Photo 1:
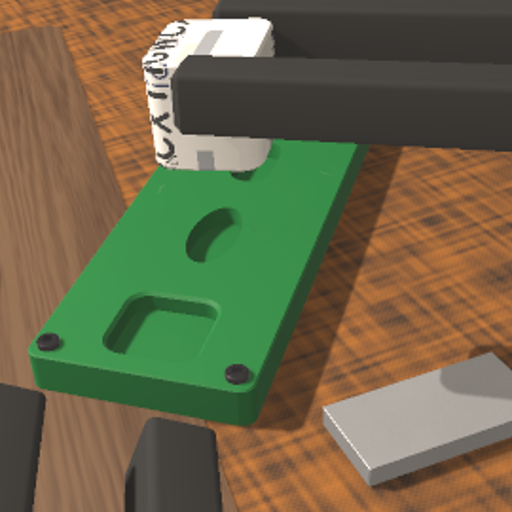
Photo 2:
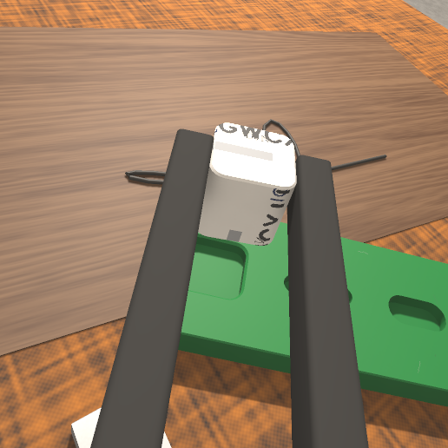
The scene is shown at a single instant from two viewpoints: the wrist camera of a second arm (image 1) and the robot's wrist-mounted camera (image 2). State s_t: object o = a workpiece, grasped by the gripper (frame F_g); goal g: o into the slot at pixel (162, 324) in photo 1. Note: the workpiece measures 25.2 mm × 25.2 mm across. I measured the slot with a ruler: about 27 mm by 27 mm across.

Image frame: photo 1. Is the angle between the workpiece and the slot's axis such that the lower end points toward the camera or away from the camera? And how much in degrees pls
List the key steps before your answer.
Lower end at [218, 145]
20 mm back along its center line: [210, 63]
If it were straight, that would be at [213, 63]
The difference has a component of 0.4 px away from the camera
At about 1.84 px/mm, that's 0.4 / 1.84 = 0.2 mm
Its top leans asin(0.2 / 20) = 1° that way, so its lower end points toward the camera
=> toward, 1°
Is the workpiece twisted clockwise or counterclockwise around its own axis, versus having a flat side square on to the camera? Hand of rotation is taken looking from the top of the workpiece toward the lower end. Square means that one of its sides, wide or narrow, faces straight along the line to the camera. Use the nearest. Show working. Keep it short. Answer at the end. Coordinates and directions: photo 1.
Across its lower end, its midline runs from [169, 144] to [269, 145]
Square to the camera, that would run from [168, 151] to [270, 139]
So it's rolled about 16° clockwise
=> clockwise
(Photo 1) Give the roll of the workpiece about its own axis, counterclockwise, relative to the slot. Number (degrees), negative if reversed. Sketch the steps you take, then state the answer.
Across its lower end, its midline runs from [169, 144] to [269, 145]
Matched to the slot, that would run from [171, 142] to [268, 147]
So it's rolled about 4° counterclockwise
=> 4
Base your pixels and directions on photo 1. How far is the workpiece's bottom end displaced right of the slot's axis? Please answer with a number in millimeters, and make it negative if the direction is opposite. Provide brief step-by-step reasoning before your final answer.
Lower end at [218, 145], slot at [162, 324]
Gap along the axis ≈ 58.1 mm
Pushed straight in, it lands at [230, 338]
Its miss has a component of 67.2 px right
Scale that way ≈ 3.63 px/mm
Offset = 67.2 / 3.63 = 18.5 mm
=> 18.5
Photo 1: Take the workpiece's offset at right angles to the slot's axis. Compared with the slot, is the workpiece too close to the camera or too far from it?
Too close
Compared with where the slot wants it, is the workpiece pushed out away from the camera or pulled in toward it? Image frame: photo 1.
Pulled in
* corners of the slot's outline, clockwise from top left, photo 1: [135, 290], [222, 303], [192, 363], [99, 347]
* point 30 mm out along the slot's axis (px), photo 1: [151, 234]
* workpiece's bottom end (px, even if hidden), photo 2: [235, 211]
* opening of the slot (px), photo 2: [214, 265]
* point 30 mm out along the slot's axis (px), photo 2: [229, 220]
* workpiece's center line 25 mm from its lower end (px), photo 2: [254, 153]
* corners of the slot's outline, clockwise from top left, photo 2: [190, 233], [248, 247], [240, 300], [175, 285]
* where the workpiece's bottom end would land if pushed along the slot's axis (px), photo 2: [202, 307]
